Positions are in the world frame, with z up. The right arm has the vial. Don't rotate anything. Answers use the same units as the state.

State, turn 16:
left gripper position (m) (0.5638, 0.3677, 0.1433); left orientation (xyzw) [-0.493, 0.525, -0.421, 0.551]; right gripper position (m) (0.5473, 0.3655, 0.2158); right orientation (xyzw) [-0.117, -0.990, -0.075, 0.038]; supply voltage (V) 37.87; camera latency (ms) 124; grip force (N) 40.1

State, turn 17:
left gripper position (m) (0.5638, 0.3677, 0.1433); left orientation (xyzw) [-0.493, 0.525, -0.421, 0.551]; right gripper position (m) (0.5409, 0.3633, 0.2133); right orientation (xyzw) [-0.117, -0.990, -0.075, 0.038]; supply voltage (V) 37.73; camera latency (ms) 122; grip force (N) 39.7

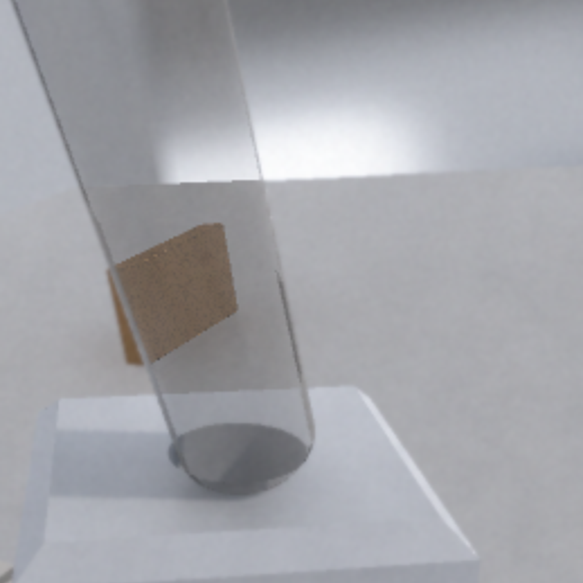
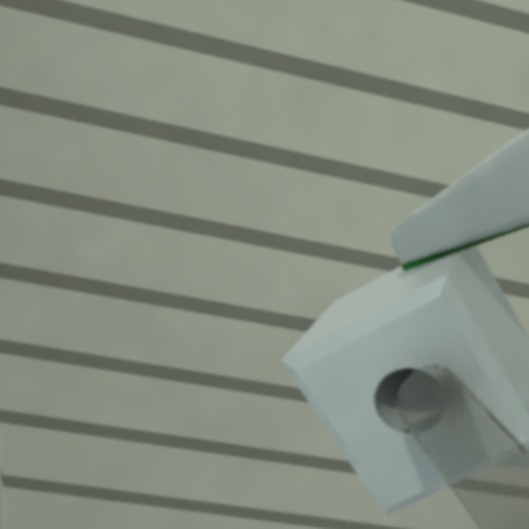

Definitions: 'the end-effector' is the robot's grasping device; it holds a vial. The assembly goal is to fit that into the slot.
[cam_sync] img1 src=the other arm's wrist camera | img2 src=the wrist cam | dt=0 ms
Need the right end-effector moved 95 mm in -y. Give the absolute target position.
(0.5409, 0.2683, 0.2133)

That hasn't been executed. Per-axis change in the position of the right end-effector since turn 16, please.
(-0.0064, -0.0022, -0.0025)
